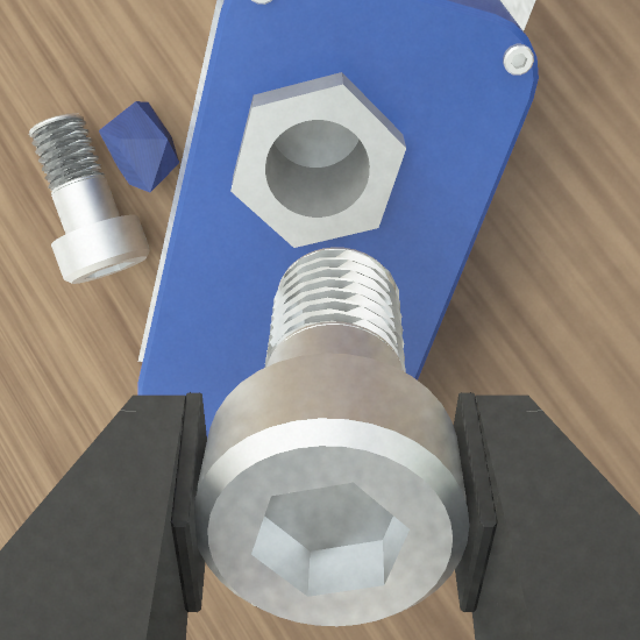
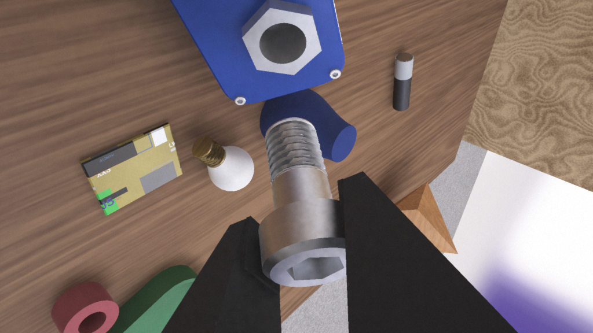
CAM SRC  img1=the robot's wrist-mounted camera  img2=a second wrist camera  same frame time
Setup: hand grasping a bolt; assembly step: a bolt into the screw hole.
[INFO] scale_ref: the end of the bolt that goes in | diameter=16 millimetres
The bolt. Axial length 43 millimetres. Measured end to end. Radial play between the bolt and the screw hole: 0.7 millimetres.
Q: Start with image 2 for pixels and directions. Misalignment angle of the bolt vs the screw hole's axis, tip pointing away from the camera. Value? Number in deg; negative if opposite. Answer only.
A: 0.6
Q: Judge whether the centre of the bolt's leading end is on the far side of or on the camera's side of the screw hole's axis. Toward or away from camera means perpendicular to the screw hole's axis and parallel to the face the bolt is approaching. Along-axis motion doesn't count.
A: Far side
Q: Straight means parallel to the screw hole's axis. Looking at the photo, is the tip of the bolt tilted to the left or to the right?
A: To the left.
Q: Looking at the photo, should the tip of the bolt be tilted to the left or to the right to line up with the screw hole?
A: To the right.
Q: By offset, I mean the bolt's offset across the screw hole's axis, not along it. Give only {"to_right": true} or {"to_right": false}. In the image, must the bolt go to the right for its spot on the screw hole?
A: {"to_right": true}
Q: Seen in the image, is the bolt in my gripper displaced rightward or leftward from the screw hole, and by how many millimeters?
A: Leftward, 1 mm
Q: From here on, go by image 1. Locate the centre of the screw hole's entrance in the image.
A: (317, 170)
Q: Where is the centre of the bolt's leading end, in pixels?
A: (337, 299)
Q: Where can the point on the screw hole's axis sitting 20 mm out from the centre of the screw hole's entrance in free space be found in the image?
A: (319, 222)
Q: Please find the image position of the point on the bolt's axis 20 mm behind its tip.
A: (334, 391)
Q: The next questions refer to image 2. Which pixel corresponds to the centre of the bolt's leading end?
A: (290, 134)
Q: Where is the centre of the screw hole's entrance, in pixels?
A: (283, 44)
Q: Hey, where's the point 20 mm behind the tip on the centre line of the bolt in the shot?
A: (300, 188)
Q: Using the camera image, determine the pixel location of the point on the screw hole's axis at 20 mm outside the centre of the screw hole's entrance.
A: (287, 79)
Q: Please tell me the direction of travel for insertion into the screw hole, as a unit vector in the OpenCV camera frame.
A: [-0.10, -0.79, 0.60]
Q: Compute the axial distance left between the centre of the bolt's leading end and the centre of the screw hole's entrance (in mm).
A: 43
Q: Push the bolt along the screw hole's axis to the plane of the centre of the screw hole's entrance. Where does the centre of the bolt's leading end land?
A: (279, 48)
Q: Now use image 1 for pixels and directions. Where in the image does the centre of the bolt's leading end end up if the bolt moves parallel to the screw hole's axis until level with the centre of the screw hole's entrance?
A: (329, 166)
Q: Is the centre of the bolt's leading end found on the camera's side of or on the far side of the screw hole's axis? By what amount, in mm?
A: 0 mm
